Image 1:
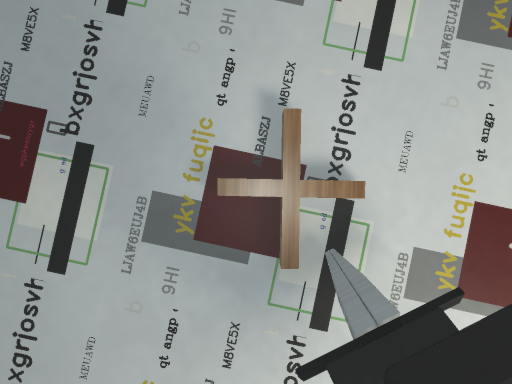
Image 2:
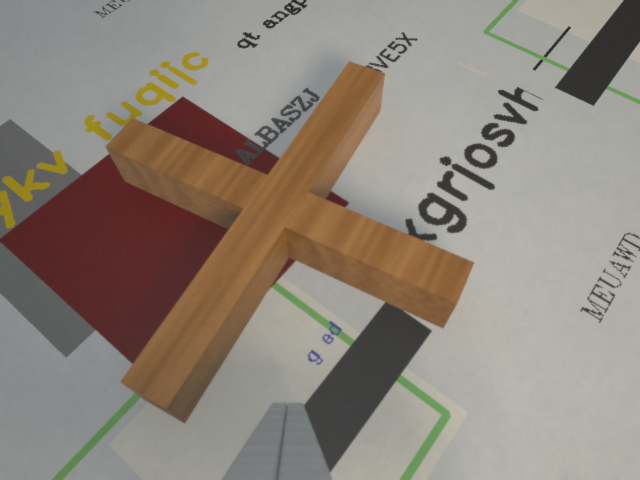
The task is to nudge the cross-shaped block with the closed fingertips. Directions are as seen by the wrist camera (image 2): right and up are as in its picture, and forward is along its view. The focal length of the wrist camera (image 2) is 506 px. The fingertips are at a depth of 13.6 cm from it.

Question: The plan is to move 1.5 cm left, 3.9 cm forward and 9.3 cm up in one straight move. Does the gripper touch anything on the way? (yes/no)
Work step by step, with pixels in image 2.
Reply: Path of the gripper's tip: [288, 427] to [252, 118]
Height above the table: 1.0 cm to 2.3 cm
After 4.2 cm, a finger hits the cross-shaped block at [257, 268].
Answer: yes
